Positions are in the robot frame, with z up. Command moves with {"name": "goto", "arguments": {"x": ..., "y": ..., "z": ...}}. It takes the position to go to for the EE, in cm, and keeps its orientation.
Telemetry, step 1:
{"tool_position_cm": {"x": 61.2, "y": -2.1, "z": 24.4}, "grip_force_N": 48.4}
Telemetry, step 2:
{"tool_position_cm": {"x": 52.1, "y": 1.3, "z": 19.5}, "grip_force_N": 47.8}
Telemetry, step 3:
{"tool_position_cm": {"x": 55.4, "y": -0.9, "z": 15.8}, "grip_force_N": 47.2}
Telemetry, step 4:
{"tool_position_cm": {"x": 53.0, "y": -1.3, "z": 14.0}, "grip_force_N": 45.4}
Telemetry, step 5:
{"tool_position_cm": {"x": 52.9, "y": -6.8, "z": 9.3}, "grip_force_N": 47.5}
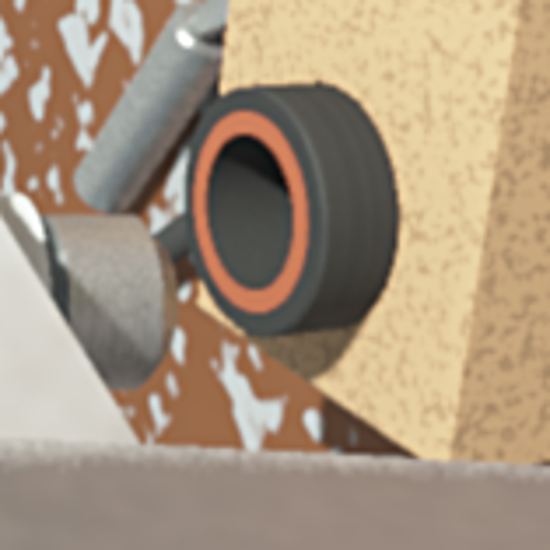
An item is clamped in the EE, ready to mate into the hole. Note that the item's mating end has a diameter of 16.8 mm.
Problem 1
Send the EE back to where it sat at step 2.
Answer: {"name": "goto", "arguments": {"x": 52.1, "y": 1.3, "z": 19.5}}
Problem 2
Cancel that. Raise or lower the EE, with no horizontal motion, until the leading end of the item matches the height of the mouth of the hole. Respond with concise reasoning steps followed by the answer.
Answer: Now at {"x": 52.9, "y": -6.8, "z": 9.3}
Move by {"x": 0.0, "y": 0.0, "z": -1.9}
x: 52.9 + 0.0 = 52.9
y: -6.8 + 0.0 = -6.8
z: 9.3 - 1.9 = 7.4
Answer: {"name": "goto", "arguments": {"x": 52.9, "y": -6.8, "z": 7.4}}
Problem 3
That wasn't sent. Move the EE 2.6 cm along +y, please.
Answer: {"name": "goto", "arguments": {"x": 52.9, "y": -4.2, "z": 9.3}}
